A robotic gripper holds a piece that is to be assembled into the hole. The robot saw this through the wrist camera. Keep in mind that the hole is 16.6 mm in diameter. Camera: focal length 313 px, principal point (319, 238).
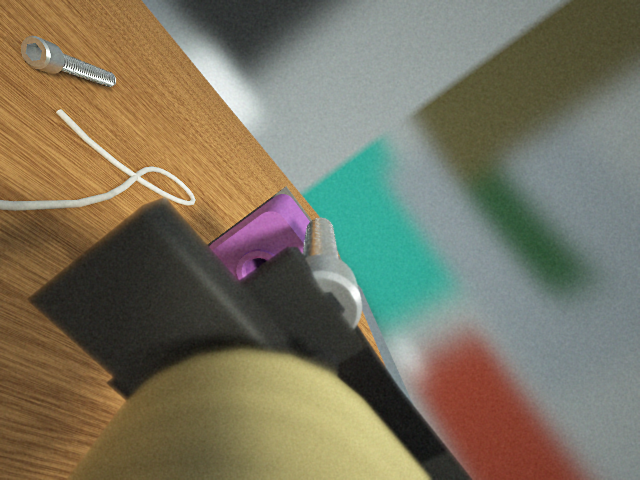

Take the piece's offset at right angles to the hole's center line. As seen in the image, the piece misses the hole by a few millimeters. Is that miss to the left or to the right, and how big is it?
To the right, 27 mm
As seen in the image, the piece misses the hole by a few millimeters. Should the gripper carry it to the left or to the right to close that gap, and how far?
To the left, 27 mm
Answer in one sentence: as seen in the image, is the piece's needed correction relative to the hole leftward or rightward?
Its needed correction is leftward.
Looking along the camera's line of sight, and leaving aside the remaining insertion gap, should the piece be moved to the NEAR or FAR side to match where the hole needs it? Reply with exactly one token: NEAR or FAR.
FAR
